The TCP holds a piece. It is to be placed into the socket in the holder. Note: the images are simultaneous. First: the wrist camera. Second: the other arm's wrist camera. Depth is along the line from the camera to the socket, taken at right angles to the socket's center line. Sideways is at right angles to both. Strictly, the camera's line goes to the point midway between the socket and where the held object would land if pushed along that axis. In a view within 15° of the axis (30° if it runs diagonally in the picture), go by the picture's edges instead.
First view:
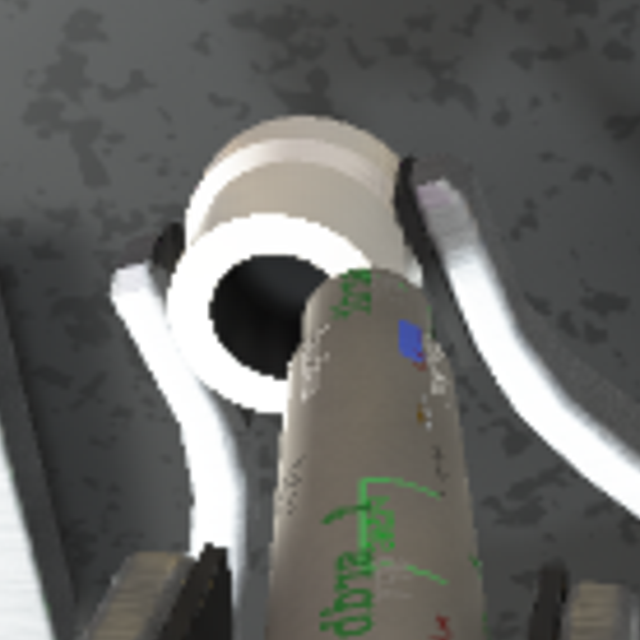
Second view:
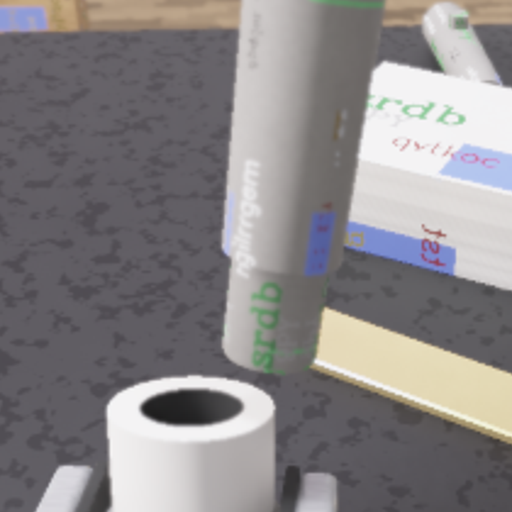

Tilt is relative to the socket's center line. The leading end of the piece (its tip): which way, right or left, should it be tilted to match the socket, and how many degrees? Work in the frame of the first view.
Right, 7°
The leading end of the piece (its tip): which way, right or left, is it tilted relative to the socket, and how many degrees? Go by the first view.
Left, 7°
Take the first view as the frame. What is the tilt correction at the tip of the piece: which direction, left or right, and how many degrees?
Right, 7°
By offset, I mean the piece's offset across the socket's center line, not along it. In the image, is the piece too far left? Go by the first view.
No
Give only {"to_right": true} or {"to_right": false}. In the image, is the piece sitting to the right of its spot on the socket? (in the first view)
{"to_right": true}
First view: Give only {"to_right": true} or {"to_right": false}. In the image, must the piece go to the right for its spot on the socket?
{"to_right": false}
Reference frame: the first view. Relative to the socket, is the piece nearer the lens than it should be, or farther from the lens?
Nearer
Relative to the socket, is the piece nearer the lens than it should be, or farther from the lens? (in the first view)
Nearer
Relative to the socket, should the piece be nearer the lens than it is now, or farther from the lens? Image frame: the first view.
Farther
